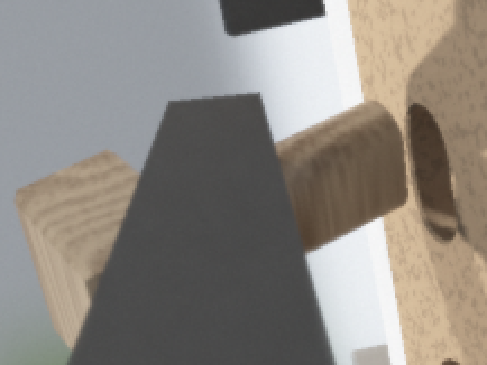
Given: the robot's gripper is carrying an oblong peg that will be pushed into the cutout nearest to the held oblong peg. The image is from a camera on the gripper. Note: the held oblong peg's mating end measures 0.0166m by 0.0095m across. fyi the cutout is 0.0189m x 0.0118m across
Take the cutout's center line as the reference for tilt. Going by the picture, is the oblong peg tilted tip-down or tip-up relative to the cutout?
tip-up
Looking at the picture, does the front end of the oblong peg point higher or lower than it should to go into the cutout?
higher
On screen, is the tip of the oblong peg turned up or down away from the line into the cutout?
up
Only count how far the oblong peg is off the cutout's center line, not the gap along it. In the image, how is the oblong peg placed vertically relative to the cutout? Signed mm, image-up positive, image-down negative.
+4 mm
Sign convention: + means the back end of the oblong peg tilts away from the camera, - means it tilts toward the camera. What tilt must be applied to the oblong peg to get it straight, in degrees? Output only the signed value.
+8
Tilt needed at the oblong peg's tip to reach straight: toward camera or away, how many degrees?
Toward, 8°
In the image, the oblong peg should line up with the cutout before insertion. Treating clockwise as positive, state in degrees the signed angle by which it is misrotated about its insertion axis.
+17°
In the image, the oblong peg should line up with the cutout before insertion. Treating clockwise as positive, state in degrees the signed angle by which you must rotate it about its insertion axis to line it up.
-17°
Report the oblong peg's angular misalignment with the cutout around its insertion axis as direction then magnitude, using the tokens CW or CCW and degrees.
CW 17
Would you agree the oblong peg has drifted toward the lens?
No
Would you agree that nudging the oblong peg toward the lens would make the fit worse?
No
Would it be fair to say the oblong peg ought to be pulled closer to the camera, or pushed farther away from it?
pulled
